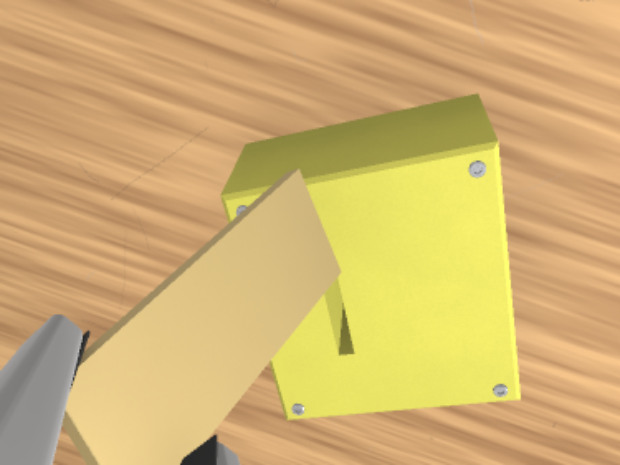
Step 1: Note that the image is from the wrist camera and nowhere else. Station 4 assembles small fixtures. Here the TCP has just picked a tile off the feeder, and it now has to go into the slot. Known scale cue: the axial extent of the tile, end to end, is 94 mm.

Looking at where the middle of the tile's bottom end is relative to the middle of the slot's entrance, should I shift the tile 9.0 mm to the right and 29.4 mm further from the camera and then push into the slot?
Not yet. Tilt the tile's tail end 19° to the right and 6° nearer to the camera, pivoting on its tip. Turn it 11° clockwise, as seen from its tail end. Then make that move, and guide it straight in.
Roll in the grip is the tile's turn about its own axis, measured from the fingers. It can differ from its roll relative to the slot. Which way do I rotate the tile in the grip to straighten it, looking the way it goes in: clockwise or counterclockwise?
counterclockwise
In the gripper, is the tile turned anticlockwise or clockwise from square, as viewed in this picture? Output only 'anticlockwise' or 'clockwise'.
clockwise
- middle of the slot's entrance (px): (336, 310)
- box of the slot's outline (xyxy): [317, 261, 354, 355]
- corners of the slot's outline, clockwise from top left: (317, 264), (334, 261), (354, 353), (338, 355)
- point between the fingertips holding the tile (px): (135, 401)
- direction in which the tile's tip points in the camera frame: [0.52, -0.53, 0.68]
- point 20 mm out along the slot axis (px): (332, 349)
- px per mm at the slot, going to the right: 3.5
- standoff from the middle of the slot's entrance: 5.6 mm
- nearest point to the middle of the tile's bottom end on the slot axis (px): (335, 320)
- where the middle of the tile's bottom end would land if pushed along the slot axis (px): (316, 214)
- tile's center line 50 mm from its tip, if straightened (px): (296, 325)
